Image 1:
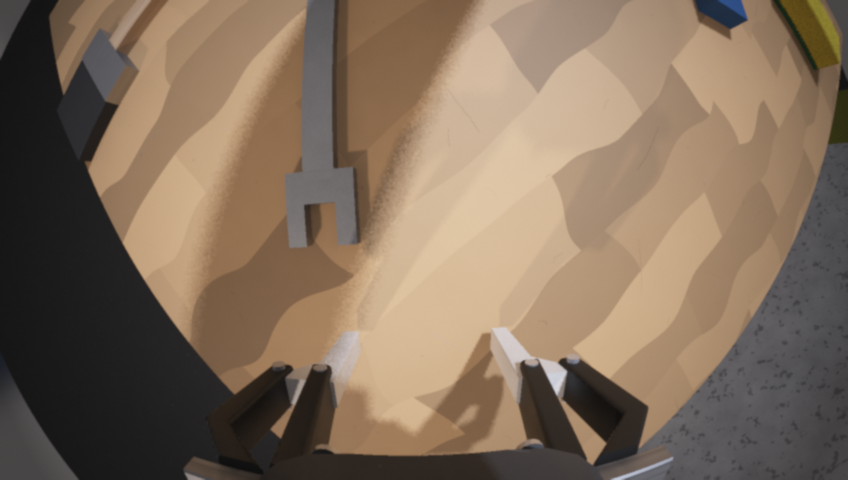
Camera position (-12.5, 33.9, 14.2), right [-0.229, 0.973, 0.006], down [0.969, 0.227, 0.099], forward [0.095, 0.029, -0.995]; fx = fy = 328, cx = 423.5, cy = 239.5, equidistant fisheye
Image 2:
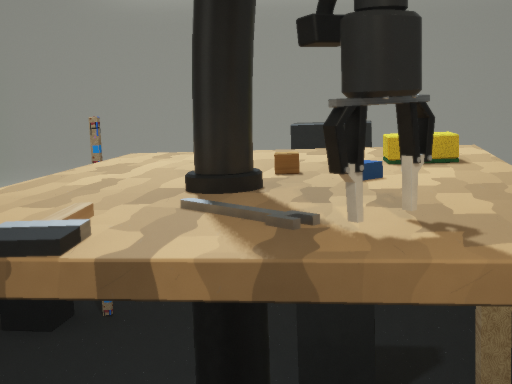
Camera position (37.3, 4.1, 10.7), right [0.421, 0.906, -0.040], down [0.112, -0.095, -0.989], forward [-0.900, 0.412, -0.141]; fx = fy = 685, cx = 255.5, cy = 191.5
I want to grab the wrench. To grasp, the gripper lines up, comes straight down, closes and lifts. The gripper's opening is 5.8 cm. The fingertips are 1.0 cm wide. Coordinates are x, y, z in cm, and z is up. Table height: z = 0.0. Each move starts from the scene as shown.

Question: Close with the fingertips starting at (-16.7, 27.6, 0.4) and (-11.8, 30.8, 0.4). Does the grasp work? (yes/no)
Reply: no

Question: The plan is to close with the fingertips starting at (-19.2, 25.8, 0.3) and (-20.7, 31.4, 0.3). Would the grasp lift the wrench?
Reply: Yes.

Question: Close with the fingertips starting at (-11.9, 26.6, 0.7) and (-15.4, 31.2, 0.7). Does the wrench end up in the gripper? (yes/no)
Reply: no

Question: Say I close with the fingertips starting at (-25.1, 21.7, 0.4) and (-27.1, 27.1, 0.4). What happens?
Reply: A finger catches its edge, and pushes it aside.

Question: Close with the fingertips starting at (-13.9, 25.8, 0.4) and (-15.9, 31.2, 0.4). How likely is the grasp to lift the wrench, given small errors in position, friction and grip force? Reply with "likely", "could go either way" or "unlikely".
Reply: likely

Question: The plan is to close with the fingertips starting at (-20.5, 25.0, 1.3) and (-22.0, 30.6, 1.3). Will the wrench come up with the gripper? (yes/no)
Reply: no

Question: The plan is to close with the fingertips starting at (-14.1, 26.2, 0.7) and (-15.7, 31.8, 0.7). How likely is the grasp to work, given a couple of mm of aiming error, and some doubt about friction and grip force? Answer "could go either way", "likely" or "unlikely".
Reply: could go either way

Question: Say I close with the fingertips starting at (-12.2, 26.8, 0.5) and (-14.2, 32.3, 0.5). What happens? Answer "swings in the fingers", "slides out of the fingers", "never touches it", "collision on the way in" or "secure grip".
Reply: secure grip
